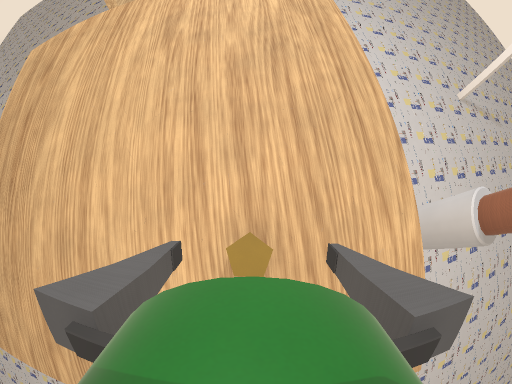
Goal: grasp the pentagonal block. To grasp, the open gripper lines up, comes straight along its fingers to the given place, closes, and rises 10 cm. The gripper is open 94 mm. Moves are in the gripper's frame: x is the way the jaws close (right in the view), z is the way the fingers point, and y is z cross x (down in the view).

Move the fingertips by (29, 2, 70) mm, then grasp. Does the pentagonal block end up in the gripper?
No

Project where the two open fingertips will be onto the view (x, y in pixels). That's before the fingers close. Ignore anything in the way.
(235, 226) and (333, 226)

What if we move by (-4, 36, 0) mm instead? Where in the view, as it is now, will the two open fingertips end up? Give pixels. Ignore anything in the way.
(182, 295) and (315, 298)

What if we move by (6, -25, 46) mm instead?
(205, 201) and (320, 203)

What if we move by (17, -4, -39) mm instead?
(190, 273) and (378, 270)
